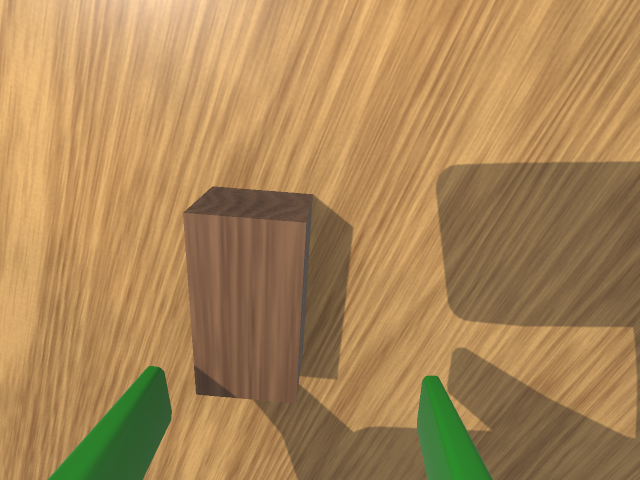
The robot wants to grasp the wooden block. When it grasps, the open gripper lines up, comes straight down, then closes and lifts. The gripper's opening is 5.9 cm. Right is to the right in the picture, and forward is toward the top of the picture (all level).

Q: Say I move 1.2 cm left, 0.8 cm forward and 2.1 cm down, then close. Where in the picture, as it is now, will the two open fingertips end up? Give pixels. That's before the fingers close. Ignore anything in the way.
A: (152, 311) and (365, 316)

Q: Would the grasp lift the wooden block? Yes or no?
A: Yes

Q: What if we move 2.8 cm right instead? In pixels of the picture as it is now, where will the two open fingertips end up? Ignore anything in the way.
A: (284, 396) and (541, 405)

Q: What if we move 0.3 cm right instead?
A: (178, 392) and (430, 401)

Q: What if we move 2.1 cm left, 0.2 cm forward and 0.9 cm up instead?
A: (54, 411) and (327, 422)

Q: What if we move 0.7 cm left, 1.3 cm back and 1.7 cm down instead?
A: (174, 382) and (379, 389)
